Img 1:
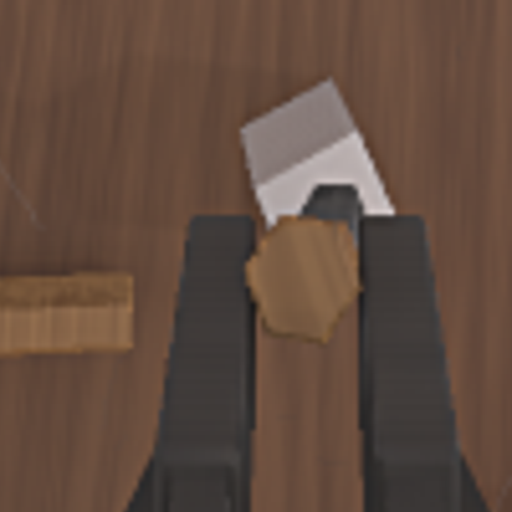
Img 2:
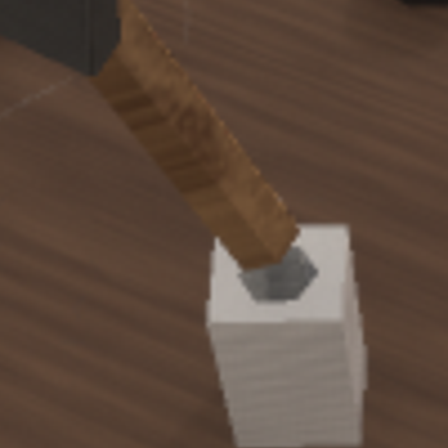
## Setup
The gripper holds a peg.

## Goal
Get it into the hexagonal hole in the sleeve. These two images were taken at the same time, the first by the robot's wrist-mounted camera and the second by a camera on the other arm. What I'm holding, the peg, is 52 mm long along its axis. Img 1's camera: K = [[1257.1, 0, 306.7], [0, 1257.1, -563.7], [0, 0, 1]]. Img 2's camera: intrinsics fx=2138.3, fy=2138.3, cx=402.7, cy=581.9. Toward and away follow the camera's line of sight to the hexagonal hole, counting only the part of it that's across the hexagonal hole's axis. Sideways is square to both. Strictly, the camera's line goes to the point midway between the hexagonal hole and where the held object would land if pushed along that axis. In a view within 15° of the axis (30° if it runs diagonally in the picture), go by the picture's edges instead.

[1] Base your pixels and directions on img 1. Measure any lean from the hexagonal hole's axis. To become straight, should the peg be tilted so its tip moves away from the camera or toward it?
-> It should be tilted so its tip moves toward the camera.
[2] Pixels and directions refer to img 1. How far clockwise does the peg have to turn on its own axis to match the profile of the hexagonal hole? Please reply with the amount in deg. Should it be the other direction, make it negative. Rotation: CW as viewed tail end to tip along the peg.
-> -4
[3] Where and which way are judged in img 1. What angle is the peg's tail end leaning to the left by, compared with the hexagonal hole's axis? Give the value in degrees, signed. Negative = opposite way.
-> +2
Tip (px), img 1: (324, 259)
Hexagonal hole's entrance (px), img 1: (333, 222)
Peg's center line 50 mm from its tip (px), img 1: (302, 277)
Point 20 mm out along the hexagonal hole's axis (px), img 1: (363, 302)
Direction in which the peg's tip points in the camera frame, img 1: [0.04, 0.53, 0.85]
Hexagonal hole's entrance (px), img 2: (277, 273)
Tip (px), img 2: (267, 242)
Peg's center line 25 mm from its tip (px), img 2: (136, 73)
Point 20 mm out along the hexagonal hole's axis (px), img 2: (251, 135)
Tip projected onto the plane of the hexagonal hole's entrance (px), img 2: (276, 290)
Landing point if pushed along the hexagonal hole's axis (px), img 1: (315, 232)
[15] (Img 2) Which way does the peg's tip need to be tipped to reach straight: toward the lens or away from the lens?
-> Away from the lens, by 4°.
